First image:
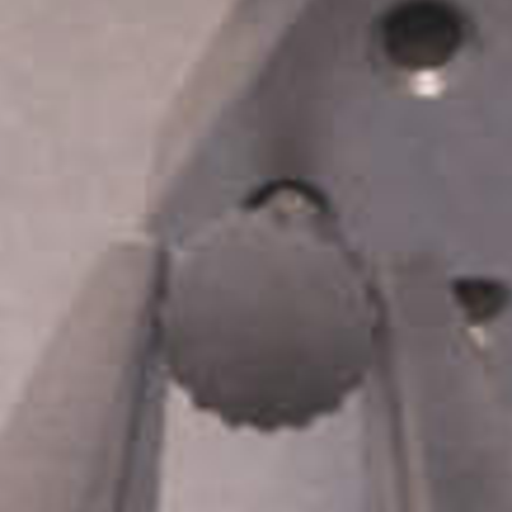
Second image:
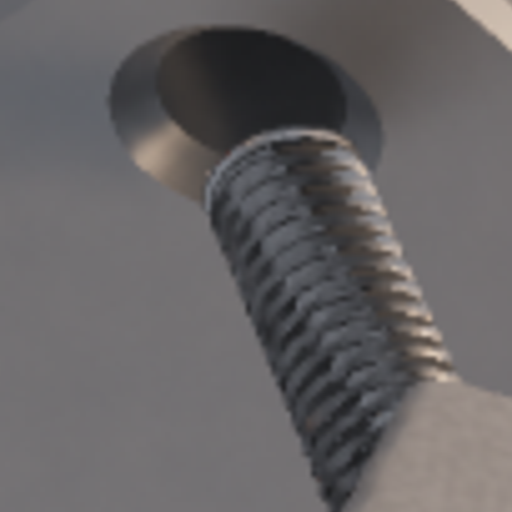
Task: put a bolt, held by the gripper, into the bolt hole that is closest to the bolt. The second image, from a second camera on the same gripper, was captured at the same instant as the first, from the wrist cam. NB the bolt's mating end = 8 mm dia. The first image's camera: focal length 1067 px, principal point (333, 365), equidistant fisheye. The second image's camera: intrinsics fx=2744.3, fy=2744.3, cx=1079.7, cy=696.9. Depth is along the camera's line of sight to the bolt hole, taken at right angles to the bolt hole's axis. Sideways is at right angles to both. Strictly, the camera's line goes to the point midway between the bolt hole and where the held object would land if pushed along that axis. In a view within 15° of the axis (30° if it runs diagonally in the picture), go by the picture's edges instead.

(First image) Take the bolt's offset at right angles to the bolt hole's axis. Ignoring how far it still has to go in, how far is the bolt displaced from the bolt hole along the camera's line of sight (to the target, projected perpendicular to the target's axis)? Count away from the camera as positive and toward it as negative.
-2 mm
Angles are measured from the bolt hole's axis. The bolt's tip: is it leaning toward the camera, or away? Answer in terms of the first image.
away
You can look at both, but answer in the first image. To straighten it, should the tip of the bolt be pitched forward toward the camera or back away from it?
The tip should be pitched forward toward the camera.
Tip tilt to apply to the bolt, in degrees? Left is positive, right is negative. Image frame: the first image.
+2°
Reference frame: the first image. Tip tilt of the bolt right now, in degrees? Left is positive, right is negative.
-2°
